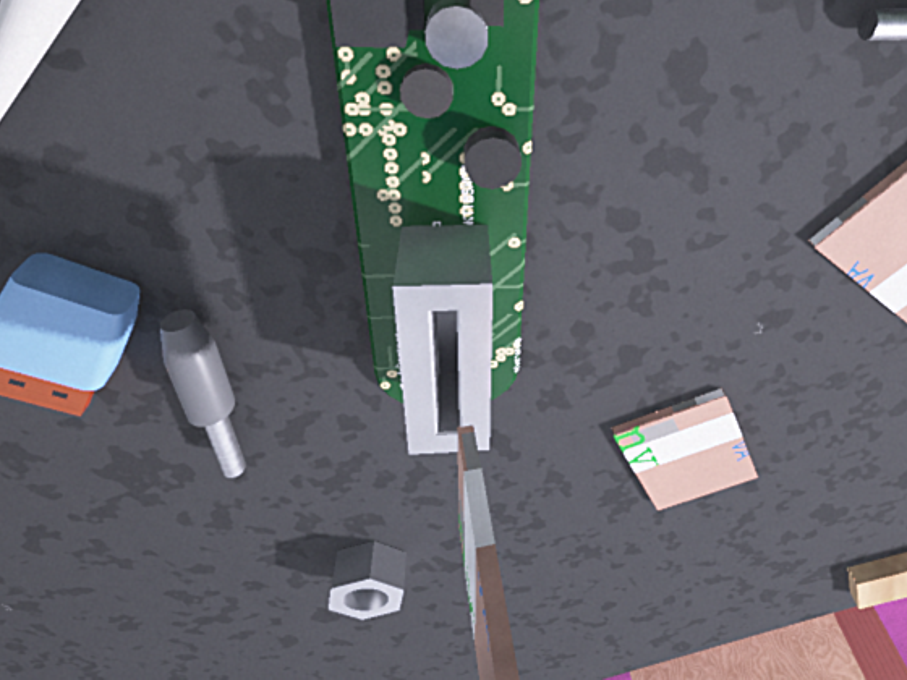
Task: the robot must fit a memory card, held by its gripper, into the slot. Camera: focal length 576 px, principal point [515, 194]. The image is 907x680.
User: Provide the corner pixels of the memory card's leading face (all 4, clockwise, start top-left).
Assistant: [456, 426], [473, 423], [473, 524], [459, 527]

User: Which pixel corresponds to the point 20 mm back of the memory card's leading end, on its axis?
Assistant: [492, 652]

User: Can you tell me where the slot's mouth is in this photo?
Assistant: [446, 377]

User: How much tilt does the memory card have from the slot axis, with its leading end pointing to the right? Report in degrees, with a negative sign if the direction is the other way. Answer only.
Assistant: -8

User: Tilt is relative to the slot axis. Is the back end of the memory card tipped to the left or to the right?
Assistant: right

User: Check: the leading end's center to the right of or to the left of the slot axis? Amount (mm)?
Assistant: Right, 2.7 mm

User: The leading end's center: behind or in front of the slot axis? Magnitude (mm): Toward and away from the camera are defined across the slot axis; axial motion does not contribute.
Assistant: Behind, 8.0 mm

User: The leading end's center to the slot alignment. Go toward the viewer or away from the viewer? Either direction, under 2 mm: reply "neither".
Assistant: Toward

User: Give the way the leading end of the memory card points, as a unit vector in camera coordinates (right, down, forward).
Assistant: [-0.21, -0.53, 0.82]

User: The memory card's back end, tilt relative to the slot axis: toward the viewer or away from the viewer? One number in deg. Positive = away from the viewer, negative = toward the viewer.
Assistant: 1

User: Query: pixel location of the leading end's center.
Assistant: [465, 479]

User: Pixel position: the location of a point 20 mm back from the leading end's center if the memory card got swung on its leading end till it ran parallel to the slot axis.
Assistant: [468, 654]

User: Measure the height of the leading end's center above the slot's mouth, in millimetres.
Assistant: 10.9 mm

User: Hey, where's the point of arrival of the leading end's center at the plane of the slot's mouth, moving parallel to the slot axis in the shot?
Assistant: [464, 413]
